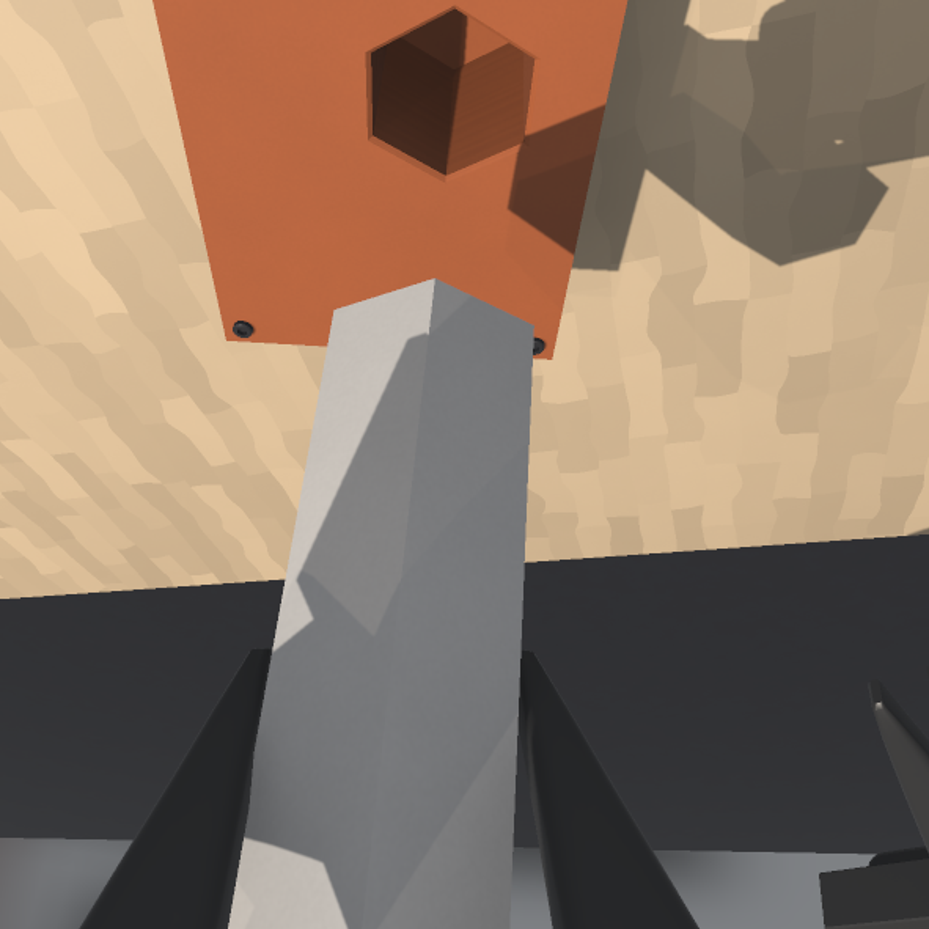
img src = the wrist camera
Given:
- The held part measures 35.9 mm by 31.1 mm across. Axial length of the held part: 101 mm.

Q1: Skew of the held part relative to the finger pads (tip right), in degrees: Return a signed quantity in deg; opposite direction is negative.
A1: 6
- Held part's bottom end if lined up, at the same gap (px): x=431, y=333
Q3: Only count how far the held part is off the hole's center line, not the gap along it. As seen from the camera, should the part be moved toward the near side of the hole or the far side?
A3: near
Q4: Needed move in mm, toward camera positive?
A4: 3 mm
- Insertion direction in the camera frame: [0.09, -0.81, 0.58]
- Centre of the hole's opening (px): x=449, y=101
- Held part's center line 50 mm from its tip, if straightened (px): x=411, y=623
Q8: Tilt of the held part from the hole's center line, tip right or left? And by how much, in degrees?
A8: Right, 1°
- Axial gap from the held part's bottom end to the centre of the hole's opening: 65 mm
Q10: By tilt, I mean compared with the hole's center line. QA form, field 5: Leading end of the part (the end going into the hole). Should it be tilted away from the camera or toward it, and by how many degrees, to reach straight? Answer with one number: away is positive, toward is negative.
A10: 6°
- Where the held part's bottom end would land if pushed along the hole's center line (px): x=450, y=115
